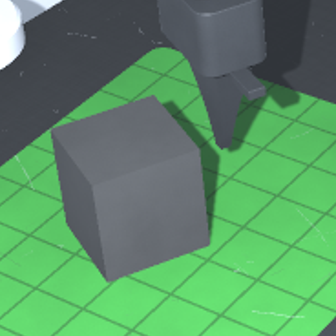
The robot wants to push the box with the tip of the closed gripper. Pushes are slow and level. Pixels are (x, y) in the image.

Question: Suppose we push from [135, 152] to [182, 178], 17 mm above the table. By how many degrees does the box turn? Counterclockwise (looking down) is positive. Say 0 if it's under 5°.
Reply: -40
